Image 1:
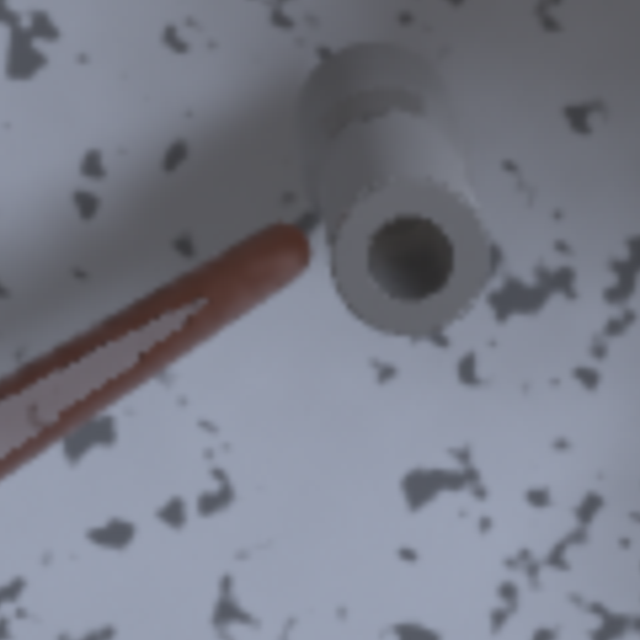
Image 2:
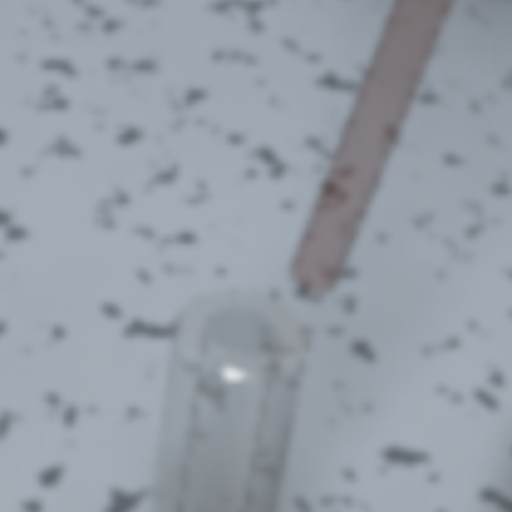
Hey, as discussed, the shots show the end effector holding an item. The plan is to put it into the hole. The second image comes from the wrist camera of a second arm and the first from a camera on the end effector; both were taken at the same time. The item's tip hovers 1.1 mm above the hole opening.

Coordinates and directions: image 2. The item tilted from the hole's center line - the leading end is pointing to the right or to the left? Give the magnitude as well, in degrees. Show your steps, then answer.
Leading end at [312, 278]
30 mm back along its center line: [411, 32]
If it were straight, that would be at [358, 39]
The difference has a component of 52.1 px to the right
At about 10.16 px/mm, that's 52.1 / 10.16 = 5.1 mm
Its back end leans asin(5.1 / 30) = 10° that way, so its leading end points to the left
So: Left, 10°

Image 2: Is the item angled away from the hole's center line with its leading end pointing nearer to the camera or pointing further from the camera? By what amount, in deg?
Nearer, 8°

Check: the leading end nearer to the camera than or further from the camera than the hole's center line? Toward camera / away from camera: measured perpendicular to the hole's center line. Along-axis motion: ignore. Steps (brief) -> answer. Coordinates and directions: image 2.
Image 2: leading end at [312, 278], hole at [242, 330]
Image 1: leading end at [281, 252], hole at [410, 258]
Let g be the gap along the axis, d the offset away from image 2's camera, and s the offset to the right in image 2
s ≈ 6.4 mm
In image 2 it looks 6.8 mm out along the axis: 0.77 g + 0.64 d - 0.01 s = 6.8
In image 1 it looks -10.9 mm across the axis (right is positive): -0.96 d - 0.27 s = -10.9
Solving: g = 1.0 mm, d = 9.6 mm
So: Further
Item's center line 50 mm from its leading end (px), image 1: [150, 334]
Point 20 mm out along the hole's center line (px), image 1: [423, 307]
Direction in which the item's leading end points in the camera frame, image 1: [0.20, -0.04, 0.98]
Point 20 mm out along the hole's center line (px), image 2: [267, 175]
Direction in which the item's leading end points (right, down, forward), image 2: [-0.27, 0.81, 0.53]
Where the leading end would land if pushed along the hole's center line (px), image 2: [311, 285]
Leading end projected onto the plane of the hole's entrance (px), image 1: [281, 250]

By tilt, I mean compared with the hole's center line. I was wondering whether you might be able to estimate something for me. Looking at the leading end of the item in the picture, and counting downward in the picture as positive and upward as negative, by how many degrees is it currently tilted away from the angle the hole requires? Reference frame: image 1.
+4°

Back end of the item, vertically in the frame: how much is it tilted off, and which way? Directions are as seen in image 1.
4°, up

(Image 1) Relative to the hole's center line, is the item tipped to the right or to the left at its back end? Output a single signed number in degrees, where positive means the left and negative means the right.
12
